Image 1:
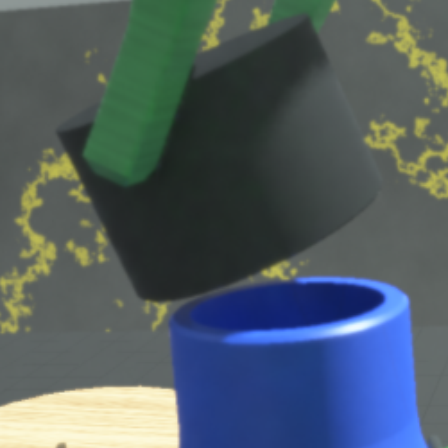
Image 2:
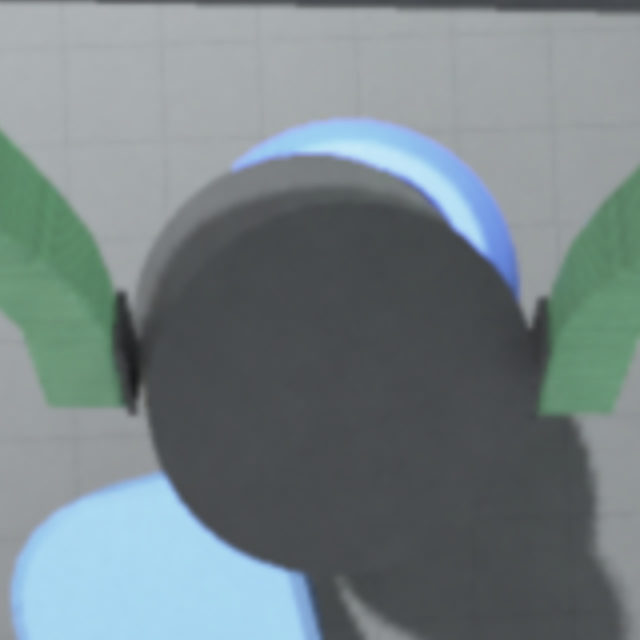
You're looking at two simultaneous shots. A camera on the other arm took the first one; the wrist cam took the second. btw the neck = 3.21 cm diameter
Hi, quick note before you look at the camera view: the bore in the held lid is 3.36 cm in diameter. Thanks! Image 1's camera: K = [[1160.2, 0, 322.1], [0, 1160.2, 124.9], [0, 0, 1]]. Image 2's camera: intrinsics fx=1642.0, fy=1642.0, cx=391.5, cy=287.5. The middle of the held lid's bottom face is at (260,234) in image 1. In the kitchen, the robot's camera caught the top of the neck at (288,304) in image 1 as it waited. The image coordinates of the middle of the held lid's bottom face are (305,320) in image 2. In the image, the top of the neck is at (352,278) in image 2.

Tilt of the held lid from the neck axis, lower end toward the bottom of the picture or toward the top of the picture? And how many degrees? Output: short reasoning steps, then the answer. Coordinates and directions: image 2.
Lower end at (305,320)
20 mm back along its center line: (336,377)
If it were straight, that would be at (300,315)
The difference has a component of 61.4 px toward the bottom of the picture
At about 10.29 px/mm, that's 61.4 / 10.29 = 6.0 mm
Its tail end leans asin(6.0 / 20) = 17° that way, so its lower end points toward the top of the picture
=> Up, 17 degrees

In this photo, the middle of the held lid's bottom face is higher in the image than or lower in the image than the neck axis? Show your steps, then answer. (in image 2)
Lower end at (305,320), neck at (352,278)
Gap along the axis ≈ 8.6 mm
Pushed straight on, it lands at (306,321)
Its miss has a component of 43.6 px toward the bottom of the picture
Scale that way ≈ 8.74 px/mm
Offset = 43.6 / 8.74 = 5.0 mm
=> Lower

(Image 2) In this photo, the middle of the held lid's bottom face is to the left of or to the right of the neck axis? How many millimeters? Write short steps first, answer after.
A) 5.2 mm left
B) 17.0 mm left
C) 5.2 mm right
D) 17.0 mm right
Lower end at (305,320), neck at (352,278)
Gap along the axis ≈ 8.6 mm
Pushed straight on, it lands at (306,321)
Its miss has a component of 45.8 px to the left
Scale that way ≈ 8.75 px/mm
Offset = 45.8 / 8.75 = 5.2 mm
=> A
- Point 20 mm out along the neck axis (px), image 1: (276,156)
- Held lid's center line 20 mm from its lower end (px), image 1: (199,105)
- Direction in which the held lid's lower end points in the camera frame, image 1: [0.41, 0.90, 0.17]
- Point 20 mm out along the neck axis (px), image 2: (354,268)
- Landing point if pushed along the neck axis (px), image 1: (265,295)

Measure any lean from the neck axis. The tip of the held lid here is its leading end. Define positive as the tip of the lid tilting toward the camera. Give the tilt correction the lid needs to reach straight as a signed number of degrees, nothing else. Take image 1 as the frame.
4

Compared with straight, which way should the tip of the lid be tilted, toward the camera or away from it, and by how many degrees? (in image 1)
Toward the camera, 4°
